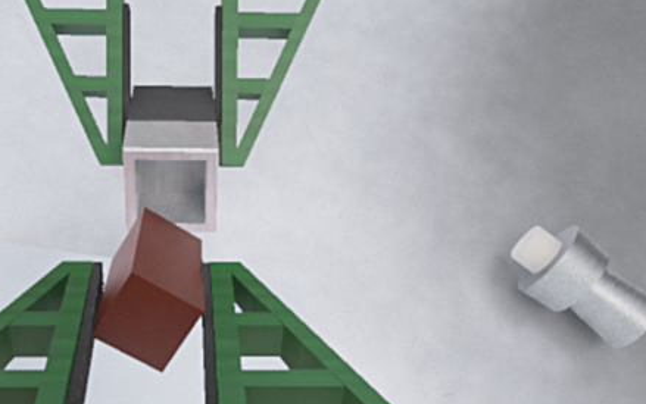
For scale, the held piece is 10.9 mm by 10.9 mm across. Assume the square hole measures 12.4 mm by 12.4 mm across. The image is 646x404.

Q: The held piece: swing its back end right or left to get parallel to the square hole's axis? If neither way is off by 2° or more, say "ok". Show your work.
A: Tip at [156, 249]
20 mm back along its center line: [150, 301]
If it were straight, that would be at [152, 323]
The difference has a component of 3.0 px left
At about 7.14 px/mm, that's 3.0 / 7.14 = 0.4 mm
Its back end leans asin(0.4 / 20) = 1° that way, so its tip points right
Answer: ok
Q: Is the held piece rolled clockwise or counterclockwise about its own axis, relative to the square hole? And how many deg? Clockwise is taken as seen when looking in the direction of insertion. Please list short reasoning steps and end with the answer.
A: Across its tip, its midline runs from [127, 233] to [184, 265]
Matched to the square hole, that would run from [123, 249] to [189, 250]
So it's rolled about 31° clockwise
Answer: clockwise, 31°
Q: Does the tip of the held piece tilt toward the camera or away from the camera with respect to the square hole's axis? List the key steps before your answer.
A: If it were straight, the held piece would be seen about 31° from end-on
It's seen about 21° from end-on
Its back end leans 31 - 21 = 10° toward the camera, so its tip points away from the camera
Answer: away
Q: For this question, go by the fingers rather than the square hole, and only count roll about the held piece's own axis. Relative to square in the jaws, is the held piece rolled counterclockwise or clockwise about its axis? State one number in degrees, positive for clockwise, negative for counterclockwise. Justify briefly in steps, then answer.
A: Across its tip, its midline runs from [127, 233] to [184, 265]
Square in the fingers, that would run from [123, 249] to [189, 250]
So it's rolled about 31° clockwise
Answer: +31
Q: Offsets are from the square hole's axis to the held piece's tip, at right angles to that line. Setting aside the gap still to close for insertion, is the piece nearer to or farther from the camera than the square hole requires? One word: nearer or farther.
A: farther
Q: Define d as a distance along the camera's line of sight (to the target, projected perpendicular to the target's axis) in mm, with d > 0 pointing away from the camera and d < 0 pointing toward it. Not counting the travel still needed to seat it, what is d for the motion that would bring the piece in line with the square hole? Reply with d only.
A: -4.4
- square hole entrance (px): [171, 192]
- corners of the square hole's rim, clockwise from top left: [134, 159], [207, 160], [205, 223], [136, 223]
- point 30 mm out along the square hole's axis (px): [168, 289]
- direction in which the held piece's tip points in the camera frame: [-0.03, -0.42, 0.91]
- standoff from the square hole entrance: 12.3 mm
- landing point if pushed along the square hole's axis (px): [158, 214]
